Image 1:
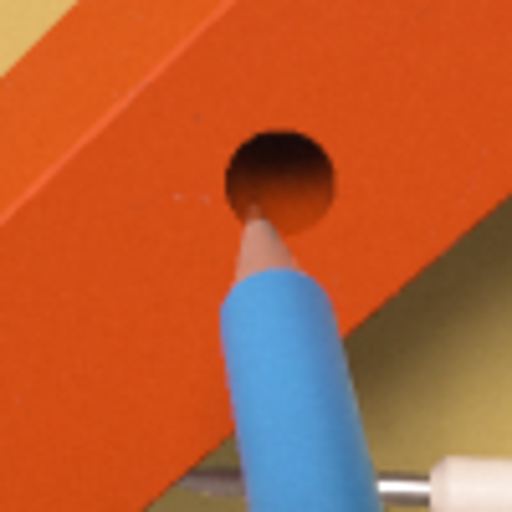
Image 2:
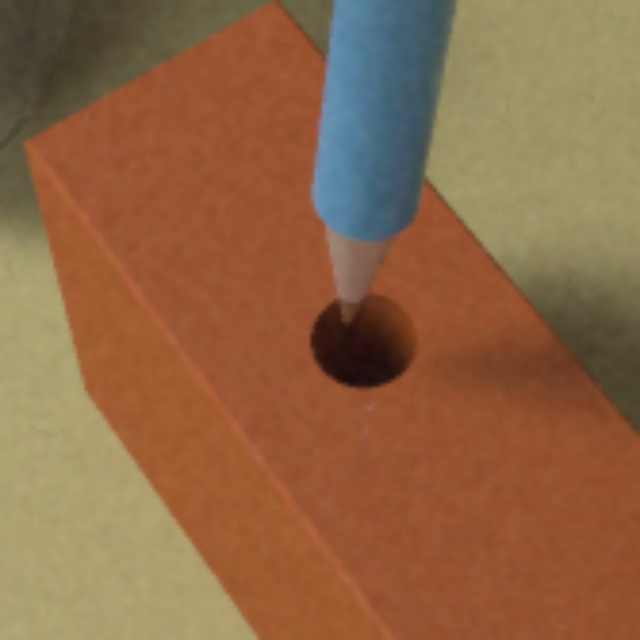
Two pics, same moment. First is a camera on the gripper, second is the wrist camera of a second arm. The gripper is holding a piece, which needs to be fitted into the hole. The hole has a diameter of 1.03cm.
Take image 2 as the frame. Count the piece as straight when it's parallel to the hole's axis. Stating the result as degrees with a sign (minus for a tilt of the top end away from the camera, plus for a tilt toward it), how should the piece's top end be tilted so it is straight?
+3.7°
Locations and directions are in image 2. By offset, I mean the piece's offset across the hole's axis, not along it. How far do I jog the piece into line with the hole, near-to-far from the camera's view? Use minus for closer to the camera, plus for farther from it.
+2 mm
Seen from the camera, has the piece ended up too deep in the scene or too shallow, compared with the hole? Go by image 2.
Too shallow
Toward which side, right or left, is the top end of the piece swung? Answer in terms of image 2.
right
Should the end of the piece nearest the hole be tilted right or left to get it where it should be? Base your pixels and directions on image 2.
right
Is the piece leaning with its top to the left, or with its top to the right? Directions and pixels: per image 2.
Top to the right
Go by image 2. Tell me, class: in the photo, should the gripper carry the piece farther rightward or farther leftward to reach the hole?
It should carry it farther rightward.
